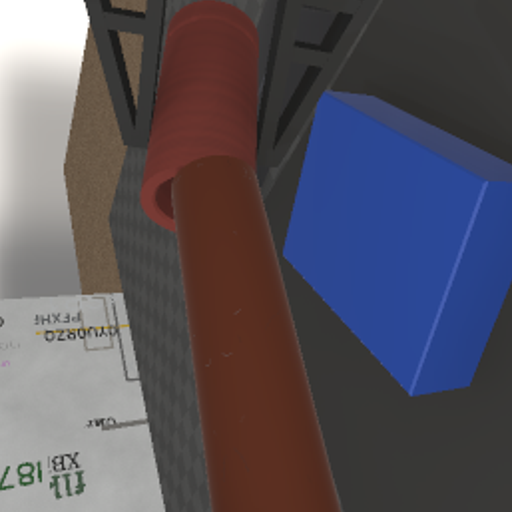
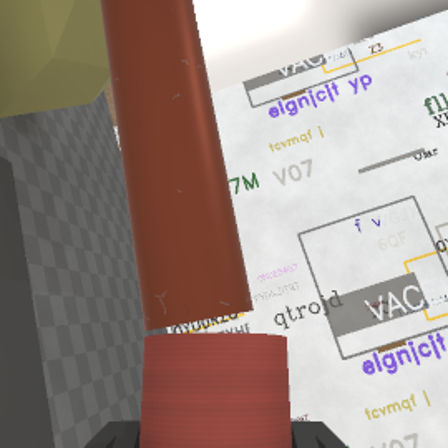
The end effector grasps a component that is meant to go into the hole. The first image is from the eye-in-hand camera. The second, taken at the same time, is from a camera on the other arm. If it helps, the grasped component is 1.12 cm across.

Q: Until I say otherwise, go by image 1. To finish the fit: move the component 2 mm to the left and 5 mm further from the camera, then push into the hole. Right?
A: Not yet. Tilt the component's back end 10.7 degrees to the left and 4.9 degrees further from the camera, pivoting on its tip. Then make that move, and guide it straight in.
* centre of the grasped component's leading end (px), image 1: (214, 186)
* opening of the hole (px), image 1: (198, 203)
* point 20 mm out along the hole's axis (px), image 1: (185, 338)
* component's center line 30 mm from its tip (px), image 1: (256, 406)
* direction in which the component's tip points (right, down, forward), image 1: [-0.20, -0.75, 0.62]
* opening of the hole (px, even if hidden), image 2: (215, 337)
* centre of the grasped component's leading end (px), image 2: (199, 320)
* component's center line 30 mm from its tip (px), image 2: (156, 58)
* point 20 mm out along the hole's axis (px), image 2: (215, 169)
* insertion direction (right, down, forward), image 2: [0.00, 0.93, -0.38]
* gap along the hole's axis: 1 mm
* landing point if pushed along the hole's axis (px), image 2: (199, 334)
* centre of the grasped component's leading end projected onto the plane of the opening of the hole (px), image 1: (215, 179)
